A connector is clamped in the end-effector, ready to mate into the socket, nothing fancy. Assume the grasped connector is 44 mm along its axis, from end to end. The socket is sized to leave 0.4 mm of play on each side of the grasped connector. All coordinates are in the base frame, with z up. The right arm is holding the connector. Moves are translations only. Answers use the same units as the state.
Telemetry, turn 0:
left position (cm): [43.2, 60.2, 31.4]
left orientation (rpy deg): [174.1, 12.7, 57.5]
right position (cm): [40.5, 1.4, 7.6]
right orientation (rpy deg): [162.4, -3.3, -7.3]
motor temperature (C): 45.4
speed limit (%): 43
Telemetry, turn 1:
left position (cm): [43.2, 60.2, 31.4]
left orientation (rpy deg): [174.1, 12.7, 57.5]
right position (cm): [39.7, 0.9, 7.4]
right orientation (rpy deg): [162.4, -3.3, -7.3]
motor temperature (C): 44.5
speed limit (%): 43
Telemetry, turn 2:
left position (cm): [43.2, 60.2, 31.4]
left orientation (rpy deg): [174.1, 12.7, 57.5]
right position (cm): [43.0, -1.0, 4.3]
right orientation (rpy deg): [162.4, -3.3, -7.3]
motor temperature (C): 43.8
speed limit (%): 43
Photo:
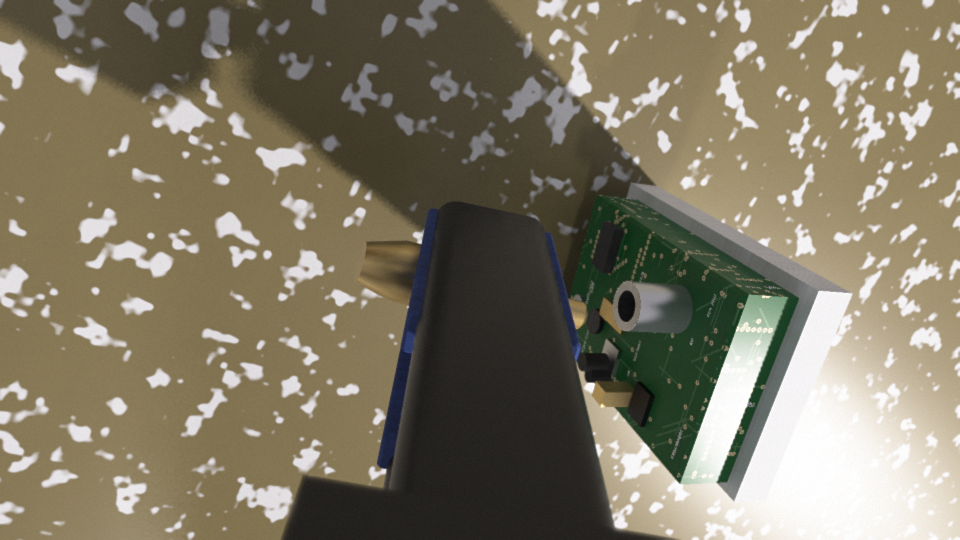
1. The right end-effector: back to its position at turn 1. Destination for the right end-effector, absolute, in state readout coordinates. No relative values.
[39.7, 0.9, 7.4]

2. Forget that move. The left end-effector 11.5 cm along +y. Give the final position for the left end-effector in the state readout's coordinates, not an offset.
[43.2, 71.7, 31.4]
